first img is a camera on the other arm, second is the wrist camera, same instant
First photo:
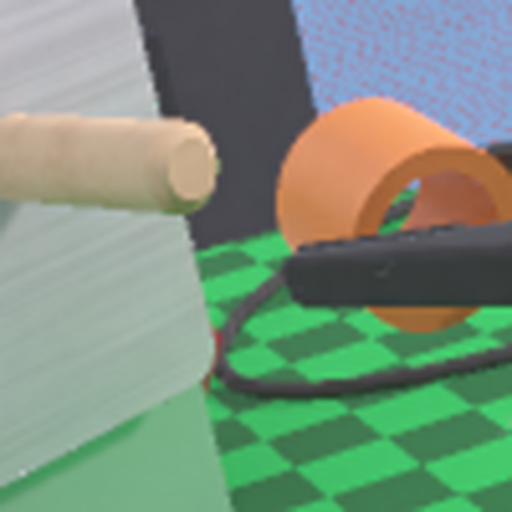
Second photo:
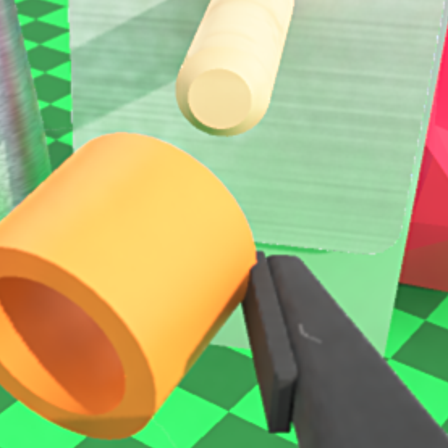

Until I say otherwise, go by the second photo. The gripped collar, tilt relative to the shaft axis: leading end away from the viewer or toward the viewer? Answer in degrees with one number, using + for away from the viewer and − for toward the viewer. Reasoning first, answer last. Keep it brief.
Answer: Leading end at (157, 229)
10 mm back along its center line: (104, 288)
If it were straight, that would be at (137, 283)
The difference has a component of 20.4 px away from the viewer
At about 8.62 px/mm, that's 20.4 / 8.62 = 2.4 mm
Its back end leans asin(2.4 / 10) = 14° that way, so its leading end points toward the viewer
Final answer: -14
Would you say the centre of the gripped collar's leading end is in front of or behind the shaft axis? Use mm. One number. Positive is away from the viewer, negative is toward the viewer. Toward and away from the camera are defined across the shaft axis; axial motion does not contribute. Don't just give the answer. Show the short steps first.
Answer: The second photo: leading end at (157, 229), shaft at (219, 99)
The first photo: leading end at (360, 188), shaft at (192, 169)
Let g be the gap along the axis, d the offset away from the second photo's camera, and s the offset to the right in the second photo
s ≈ -1.6 mm
In the second photo it looks 14.0 mm out along the axis: 0.42 g + 0.91 d + 0.01 s = 14.0
In the first photo it looks 19.9 mm out along the axis: 0.66 g + 0.08 d + 0.75 s = 19.9
Solving: g = 31.9 mm, d = 0.7 mm
Final answer: 0.7
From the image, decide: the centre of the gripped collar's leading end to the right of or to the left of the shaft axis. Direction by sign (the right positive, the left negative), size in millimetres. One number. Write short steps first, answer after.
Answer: Leading end at (157, 229), shaft at (219, 99)
Gap along the axis ≈ 31.7 mm
Pushed straight on, it lands at (205, 100)
Its miss has a component of 12.7 px to the left
Scale that way ≈ 8.06 px/mm
Offset = 12.7 / 8.06 = 1.6 mm
Final answer: -1.6
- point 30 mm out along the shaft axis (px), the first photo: (359, 180)
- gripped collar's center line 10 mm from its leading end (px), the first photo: (399, 214)
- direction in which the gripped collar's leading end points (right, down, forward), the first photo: [-0.48, -0.39, 0.79]
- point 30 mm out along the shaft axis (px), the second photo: (178, 219)
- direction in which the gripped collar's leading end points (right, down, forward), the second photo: [0.52, -0.63, 0.58]
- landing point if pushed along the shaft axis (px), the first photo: (183, 176)
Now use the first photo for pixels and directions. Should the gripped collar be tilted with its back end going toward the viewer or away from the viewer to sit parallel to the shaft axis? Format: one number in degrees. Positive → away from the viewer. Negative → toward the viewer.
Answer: 15
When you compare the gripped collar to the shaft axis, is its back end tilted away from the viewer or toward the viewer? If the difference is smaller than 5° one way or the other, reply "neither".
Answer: toward
